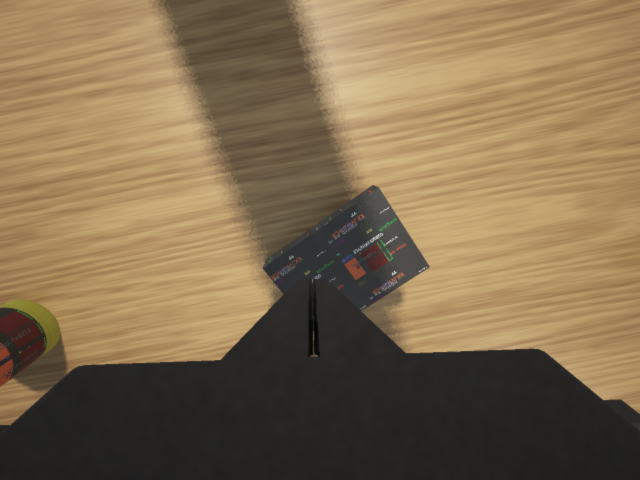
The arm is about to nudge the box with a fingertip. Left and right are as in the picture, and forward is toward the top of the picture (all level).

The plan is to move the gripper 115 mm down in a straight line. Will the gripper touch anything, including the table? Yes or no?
No
